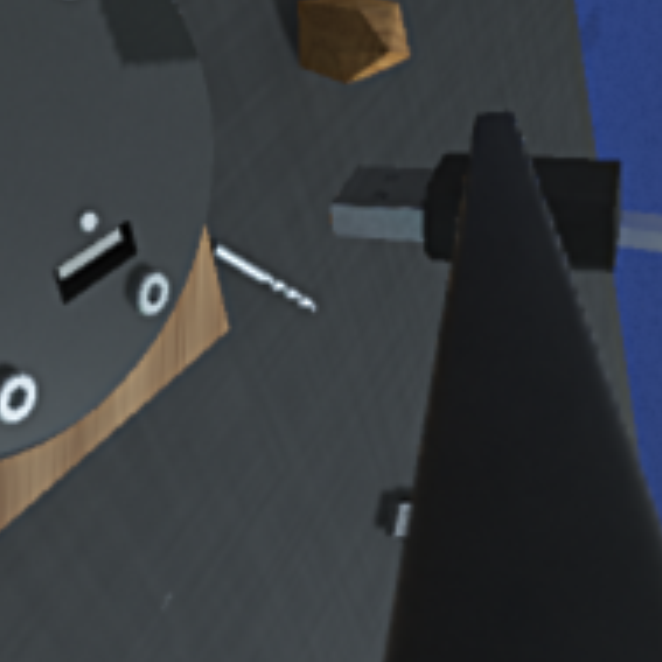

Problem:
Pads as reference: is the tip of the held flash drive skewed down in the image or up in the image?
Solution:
Up
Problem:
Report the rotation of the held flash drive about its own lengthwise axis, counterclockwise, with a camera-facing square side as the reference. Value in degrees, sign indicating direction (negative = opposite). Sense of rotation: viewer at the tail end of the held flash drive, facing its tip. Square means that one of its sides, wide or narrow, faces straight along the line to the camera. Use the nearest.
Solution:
27.3
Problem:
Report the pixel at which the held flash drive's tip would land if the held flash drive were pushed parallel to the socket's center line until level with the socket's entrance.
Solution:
[230, 184]
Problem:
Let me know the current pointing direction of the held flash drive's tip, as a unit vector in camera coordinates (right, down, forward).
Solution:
[-0.98, -0.04, 0.21]
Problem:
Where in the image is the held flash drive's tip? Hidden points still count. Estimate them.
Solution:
[345, 199]
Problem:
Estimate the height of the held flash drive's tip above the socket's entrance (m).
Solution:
0.0185 m
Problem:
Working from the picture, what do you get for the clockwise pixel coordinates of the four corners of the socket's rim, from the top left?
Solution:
[52, 269], [129, 218], [138, 253], [63, 306]
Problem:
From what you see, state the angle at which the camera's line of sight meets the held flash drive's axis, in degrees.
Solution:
72.4 degrees
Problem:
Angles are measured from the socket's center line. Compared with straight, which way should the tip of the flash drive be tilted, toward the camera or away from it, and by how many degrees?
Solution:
Away from the camera, 14.1°
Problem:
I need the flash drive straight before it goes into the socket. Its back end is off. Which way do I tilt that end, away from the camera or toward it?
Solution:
Toward the camera.
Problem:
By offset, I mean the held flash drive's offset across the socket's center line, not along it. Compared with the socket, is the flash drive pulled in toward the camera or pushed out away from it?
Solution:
Pushed out
